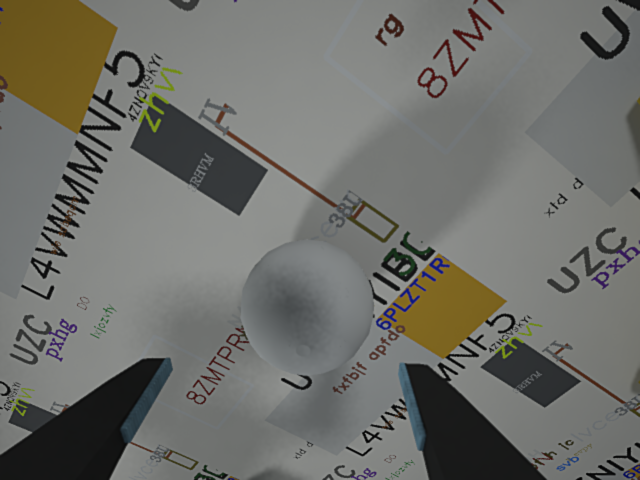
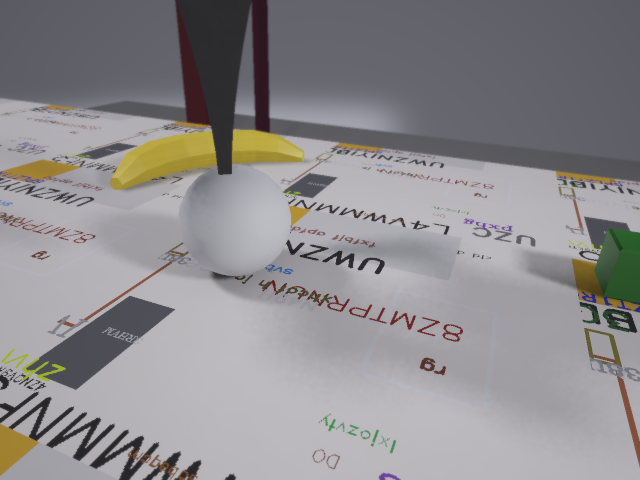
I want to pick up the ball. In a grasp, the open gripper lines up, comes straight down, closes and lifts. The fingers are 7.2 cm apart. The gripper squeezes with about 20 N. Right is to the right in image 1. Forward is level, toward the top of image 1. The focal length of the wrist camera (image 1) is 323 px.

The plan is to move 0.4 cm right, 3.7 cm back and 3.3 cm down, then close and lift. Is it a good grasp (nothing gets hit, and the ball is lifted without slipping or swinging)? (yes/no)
no

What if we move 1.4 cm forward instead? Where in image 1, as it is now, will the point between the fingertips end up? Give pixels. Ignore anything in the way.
(281, 330)
